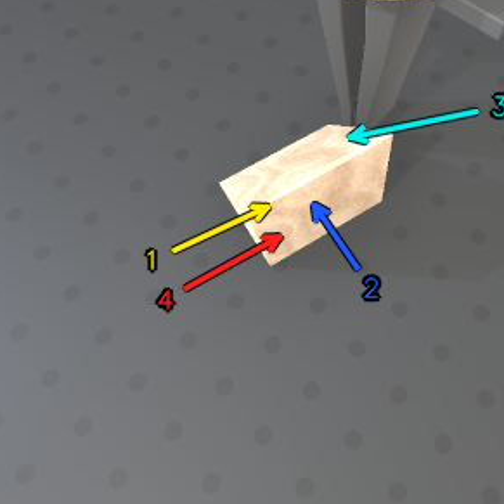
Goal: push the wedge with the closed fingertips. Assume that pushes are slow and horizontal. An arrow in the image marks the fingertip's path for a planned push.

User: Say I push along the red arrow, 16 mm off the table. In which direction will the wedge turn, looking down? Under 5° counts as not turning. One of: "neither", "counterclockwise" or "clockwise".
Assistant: counterclockwise
